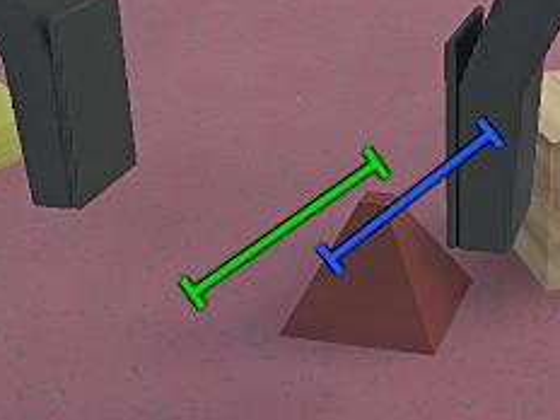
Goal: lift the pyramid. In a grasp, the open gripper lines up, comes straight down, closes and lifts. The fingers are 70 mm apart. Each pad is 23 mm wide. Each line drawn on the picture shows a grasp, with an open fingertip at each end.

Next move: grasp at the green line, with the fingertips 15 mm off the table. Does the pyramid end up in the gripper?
No
